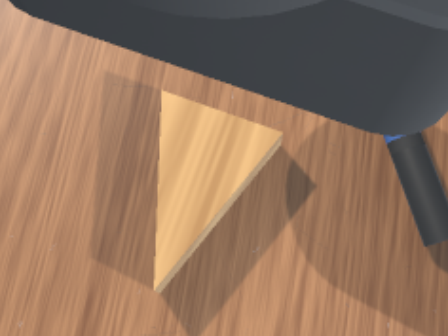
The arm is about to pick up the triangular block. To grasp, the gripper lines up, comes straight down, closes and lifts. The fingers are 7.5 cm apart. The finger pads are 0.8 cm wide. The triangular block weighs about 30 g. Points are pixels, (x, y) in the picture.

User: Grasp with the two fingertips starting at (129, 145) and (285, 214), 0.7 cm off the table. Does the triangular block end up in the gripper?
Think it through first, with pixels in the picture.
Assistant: Way in: clear.
The fingers overlap it by 1.7 cm from their tips.
Width at the pads: 4.0 cm
Once gripped, the pads press on it about 20° from head-on.
Weight: about 30 g
Center of mass: (201, 172), 0.1 cm horizontally from the middle of where it's gripped
The pads can hold that.
Answer: Yes
